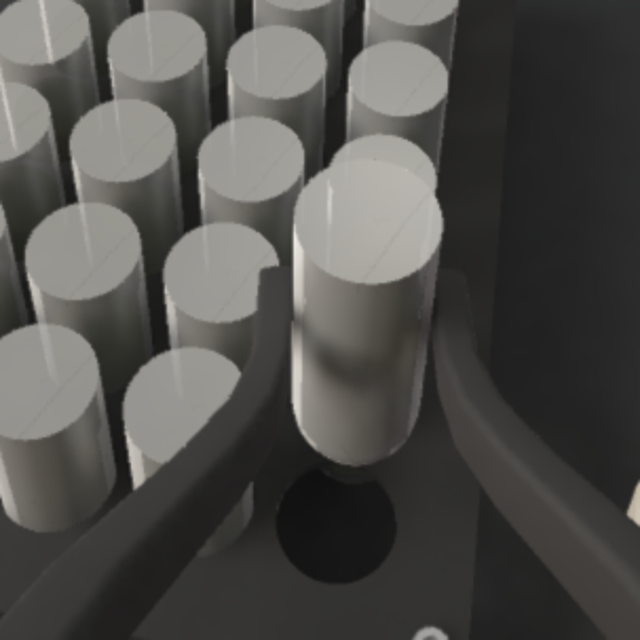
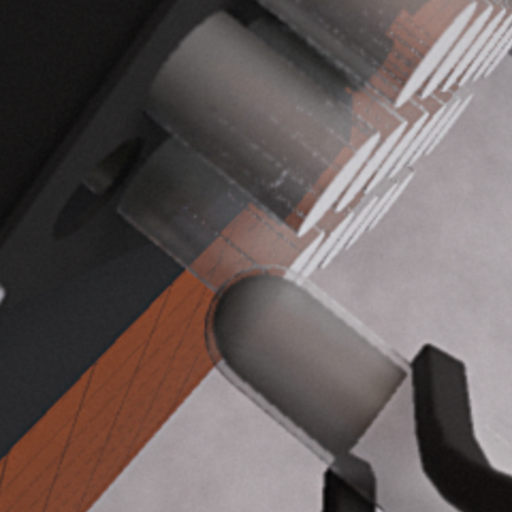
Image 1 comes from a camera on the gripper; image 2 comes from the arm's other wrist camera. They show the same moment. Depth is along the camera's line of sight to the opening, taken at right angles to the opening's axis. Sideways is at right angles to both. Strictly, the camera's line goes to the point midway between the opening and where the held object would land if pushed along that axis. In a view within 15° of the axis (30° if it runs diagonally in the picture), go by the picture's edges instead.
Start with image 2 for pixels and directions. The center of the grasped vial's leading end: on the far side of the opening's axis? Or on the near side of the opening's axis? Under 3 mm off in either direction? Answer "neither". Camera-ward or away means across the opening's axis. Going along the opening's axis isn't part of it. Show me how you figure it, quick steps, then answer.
Image 2: tip at x=220, y=289, opening at x=99, y=187
Image 1: tip at x=354, y=427, opening at x=336, y=520
Let g be the gap along the axis, d the offset away from image 2's camera, and s the offset downward in image 2
s ≈ 0.2 mm
In image 2 it looks 23.5 mm out along the axis: 0.97 g + 0.25 d = 23.5
In image 1 it looks 12.7 mm out along the axis: 0.41 g + 0.81 d - 0.41 s = 12.7
Solving: g = 23.2 mm, d = 4.0 mm
So: Far side
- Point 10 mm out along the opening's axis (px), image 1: x=338, y=490
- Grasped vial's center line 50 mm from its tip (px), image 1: x=367, y=227
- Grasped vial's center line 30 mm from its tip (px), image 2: x=378, y=420
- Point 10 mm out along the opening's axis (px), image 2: x=150, y=229
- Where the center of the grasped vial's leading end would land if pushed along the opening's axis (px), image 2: x=103, y=192
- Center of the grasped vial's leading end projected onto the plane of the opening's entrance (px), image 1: x=349, y=499
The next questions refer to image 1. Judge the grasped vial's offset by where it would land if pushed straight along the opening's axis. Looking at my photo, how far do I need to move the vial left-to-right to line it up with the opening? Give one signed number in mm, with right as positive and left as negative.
-1.9 mm
